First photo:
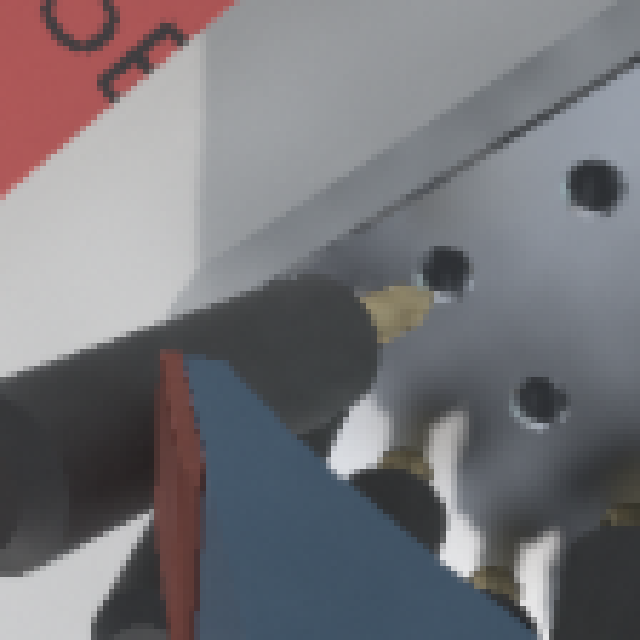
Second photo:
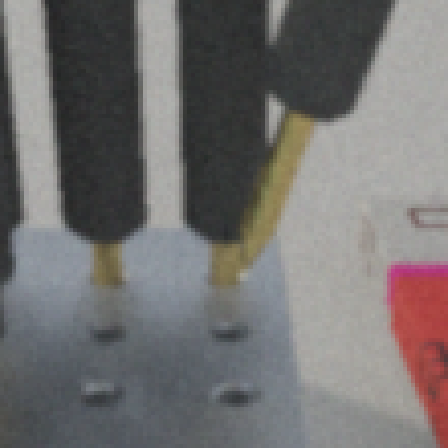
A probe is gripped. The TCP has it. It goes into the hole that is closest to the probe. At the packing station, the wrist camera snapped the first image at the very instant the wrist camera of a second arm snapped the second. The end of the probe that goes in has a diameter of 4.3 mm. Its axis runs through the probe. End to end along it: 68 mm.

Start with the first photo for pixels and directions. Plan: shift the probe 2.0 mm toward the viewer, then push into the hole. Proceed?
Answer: No. That move goes the wrong way. Tilt the probe's rear end 18° to the right and 9° away from the viewer, pivoting on its tip. Shift the probe 2.0 mm away from the viewer. Then push it straight in.
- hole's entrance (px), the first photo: x=445, y=274
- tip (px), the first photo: x=432, y=294
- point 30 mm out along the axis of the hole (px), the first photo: x=385, y=427
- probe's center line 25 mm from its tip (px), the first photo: x=305, y=349
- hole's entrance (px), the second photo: x=230, y=332
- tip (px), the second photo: x=242, y=274
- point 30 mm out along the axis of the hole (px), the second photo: x=229, y=100
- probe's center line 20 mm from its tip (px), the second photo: x=297, y=122
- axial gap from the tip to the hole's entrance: 8.7 mm
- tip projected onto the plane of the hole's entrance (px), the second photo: x=242, y=337
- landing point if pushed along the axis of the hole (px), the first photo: x=448, y=255
